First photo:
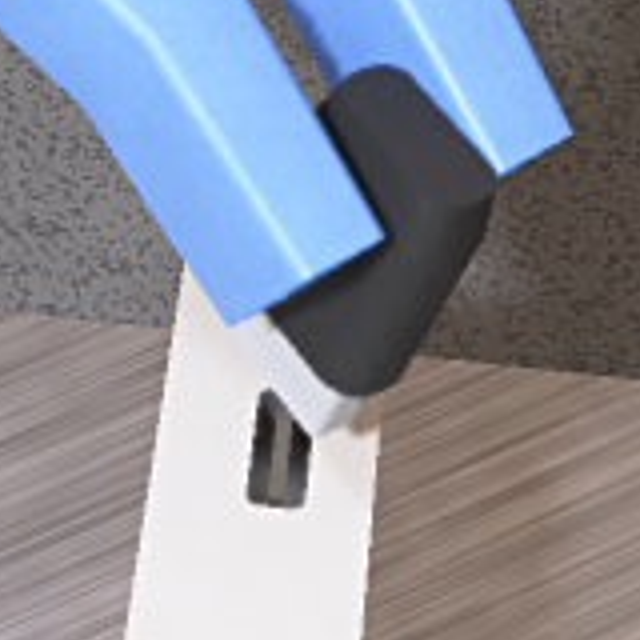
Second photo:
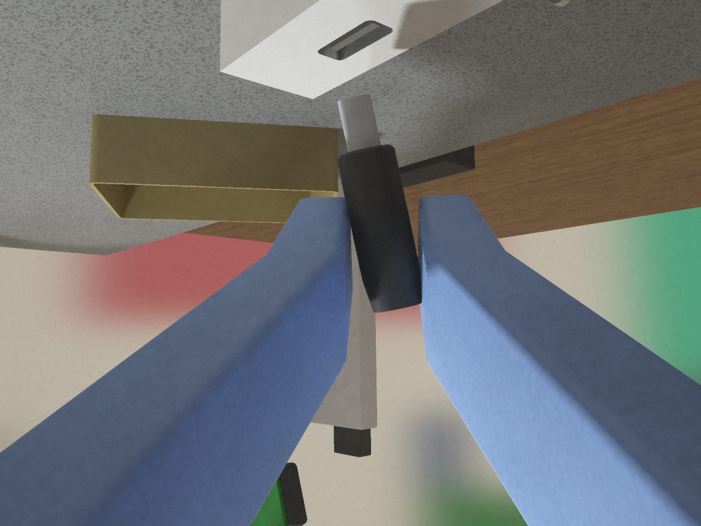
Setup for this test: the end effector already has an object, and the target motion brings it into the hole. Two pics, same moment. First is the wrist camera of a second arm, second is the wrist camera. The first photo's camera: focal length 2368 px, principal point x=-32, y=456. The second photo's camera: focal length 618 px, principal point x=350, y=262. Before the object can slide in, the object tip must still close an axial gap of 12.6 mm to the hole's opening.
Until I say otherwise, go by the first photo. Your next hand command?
Tilt the object's tail end 14 degrees to the left, pivoting on its tip. Turn it 43 degrees clockwise, as seen from its tail end. Then slide it straight in.

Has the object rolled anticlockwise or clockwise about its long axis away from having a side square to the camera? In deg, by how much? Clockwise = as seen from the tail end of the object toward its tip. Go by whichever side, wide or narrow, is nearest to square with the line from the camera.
31 degrees clockwise
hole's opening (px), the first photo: x=281, y=448
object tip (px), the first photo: x=289, y=376
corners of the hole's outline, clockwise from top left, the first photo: x=259, y=387, x=317, y=393, x=304, y=511, x=244, y=504
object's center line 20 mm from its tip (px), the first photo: x=353, y=256
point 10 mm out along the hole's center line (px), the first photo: x=288, y=391
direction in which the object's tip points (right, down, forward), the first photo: [-0.21, 0.56, 0.80]
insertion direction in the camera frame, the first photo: [0.04, 0.60, 0.80]
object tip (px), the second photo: x=354, y=105
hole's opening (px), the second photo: x=354, y=41
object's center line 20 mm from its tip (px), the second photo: x=377, y=210
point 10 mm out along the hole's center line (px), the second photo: x=354, y=92
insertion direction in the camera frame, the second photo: [-0.01, -0.99, 0.13]
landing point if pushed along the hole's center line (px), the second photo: x=354, y=41
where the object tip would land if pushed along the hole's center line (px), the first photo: x=281, y=448

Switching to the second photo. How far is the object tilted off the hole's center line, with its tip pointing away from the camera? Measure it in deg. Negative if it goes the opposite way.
-8

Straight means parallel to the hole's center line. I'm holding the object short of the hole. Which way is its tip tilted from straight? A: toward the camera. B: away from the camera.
A
